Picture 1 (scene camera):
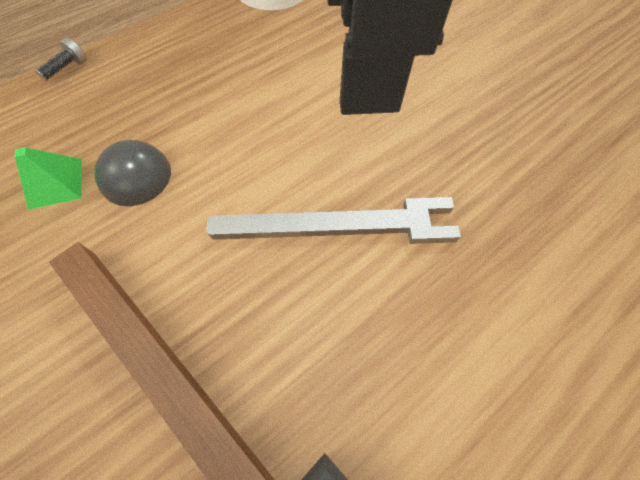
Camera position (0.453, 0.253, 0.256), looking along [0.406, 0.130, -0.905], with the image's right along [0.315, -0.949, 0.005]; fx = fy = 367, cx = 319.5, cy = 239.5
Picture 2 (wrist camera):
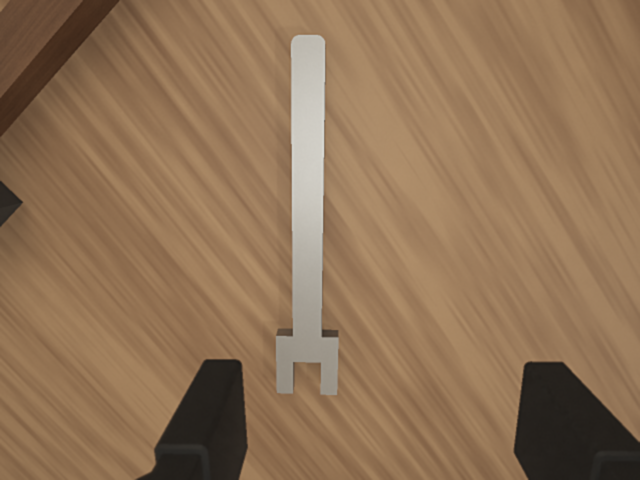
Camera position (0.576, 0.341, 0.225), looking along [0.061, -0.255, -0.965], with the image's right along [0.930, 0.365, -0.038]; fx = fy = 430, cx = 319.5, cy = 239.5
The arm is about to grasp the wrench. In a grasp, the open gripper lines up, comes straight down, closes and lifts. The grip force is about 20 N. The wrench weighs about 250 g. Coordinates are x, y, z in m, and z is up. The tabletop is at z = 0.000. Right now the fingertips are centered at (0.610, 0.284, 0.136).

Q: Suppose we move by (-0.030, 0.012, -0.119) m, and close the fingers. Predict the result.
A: The fingers miss it, and close on air.

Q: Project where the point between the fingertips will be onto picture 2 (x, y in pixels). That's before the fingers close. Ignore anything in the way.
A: (311, 215)
